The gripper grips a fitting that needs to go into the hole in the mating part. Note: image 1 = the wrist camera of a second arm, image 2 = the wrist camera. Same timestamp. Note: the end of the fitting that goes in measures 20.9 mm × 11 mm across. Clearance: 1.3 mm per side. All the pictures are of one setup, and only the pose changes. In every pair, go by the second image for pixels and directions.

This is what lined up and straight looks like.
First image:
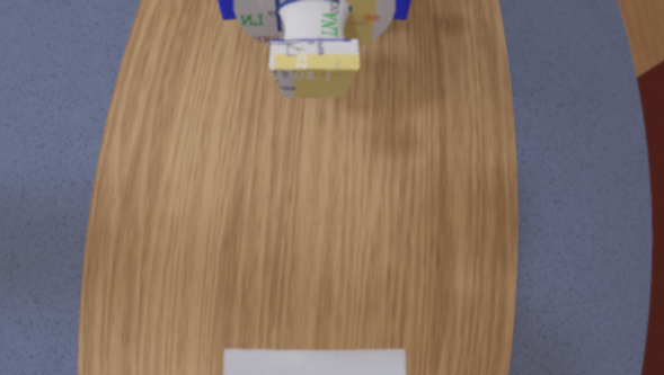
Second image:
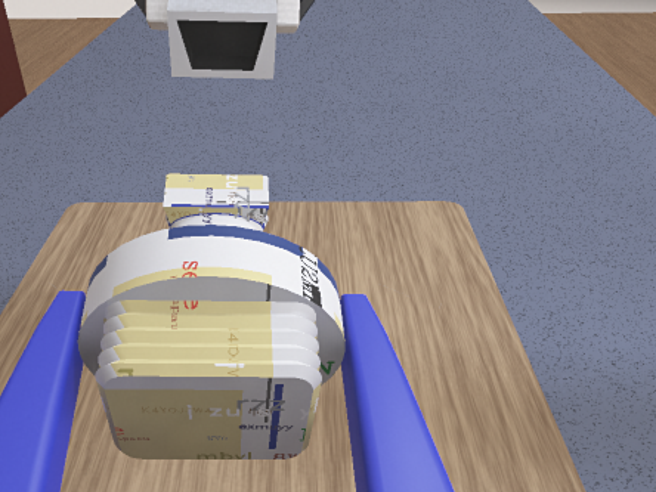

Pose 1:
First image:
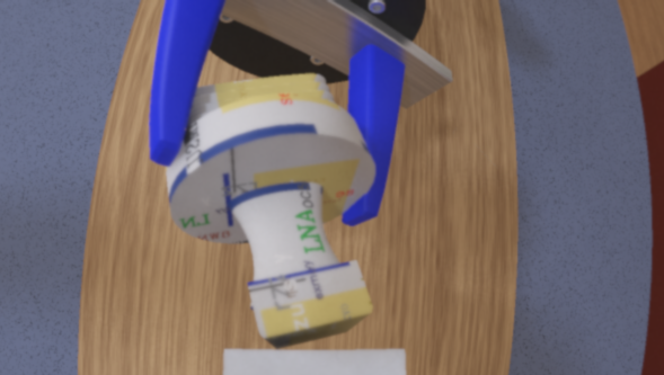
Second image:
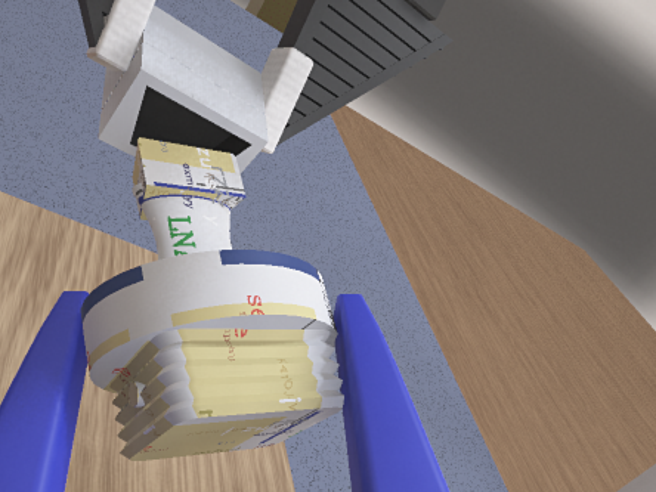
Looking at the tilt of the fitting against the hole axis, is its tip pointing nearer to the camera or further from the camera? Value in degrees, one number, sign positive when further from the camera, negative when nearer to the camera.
-13

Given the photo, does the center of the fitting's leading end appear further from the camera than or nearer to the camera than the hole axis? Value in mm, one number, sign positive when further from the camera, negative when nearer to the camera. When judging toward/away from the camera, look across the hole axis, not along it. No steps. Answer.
2

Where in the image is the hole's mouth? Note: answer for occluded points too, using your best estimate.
[184, 140]

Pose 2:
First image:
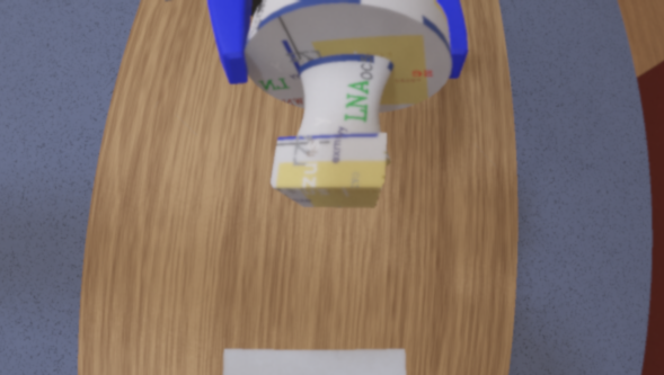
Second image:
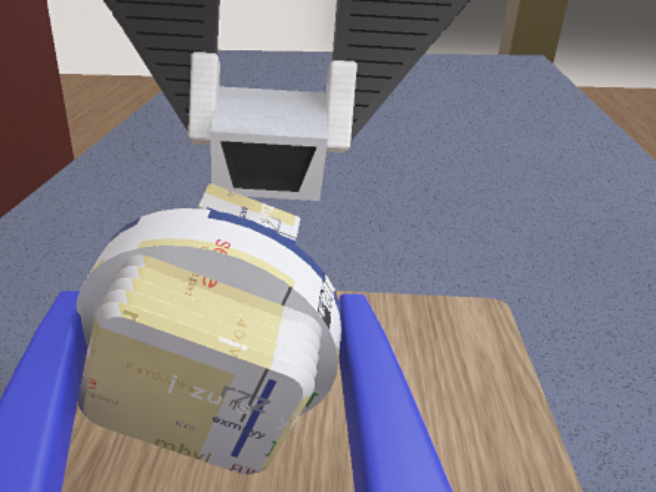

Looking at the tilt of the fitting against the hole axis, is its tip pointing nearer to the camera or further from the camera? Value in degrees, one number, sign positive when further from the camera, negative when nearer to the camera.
6

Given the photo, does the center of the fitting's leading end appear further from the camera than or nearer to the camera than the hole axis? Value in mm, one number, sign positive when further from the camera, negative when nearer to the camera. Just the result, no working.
-5

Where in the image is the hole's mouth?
[267, 167]

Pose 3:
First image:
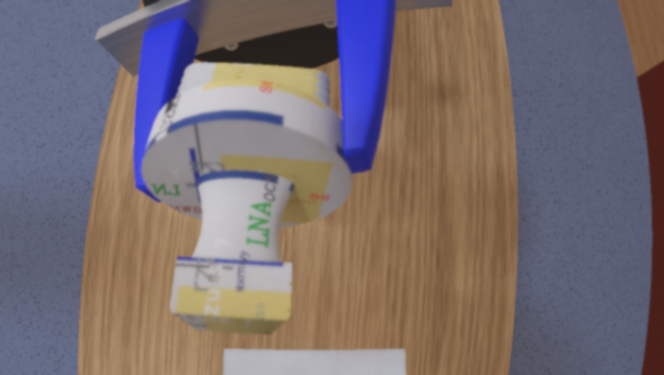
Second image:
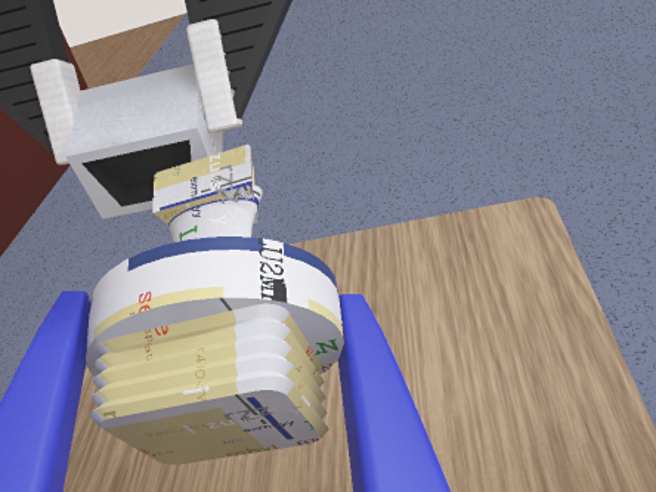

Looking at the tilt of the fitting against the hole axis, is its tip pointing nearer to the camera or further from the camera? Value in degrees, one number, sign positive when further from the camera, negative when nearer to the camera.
-7

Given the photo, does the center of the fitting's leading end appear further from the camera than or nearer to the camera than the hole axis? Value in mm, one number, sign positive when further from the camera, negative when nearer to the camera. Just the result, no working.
-6

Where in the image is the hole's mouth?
[146, 176]

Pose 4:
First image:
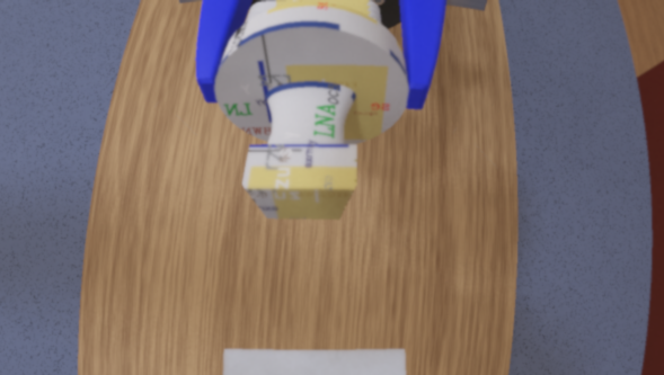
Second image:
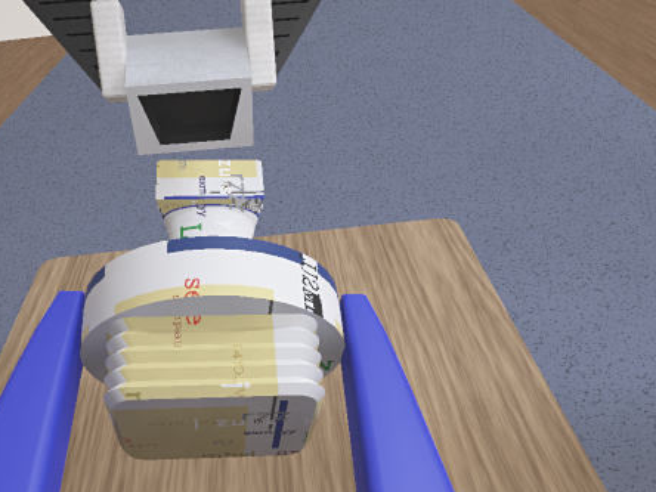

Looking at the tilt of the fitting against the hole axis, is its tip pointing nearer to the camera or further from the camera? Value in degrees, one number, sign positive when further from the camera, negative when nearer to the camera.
-8

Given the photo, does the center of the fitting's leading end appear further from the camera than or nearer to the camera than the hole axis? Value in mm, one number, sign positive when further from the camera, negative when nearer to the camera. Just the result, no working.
-3

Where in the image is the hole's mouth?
[192, 117]

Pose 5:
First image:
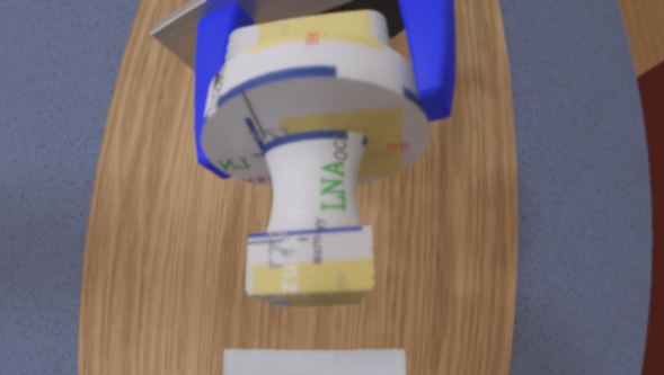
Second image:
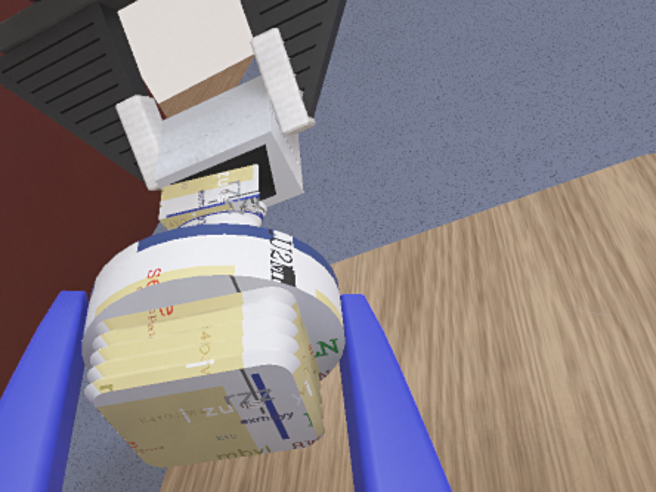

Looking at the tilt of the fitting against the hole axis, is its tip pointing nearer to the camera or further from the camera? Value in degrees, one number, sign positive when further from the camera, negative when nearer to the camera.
0

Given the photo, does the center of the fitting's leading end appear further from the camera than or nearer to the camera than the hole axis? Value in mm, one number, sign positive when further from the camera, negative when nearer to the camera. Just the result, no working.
-5

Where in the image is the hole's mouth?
[230, 187]
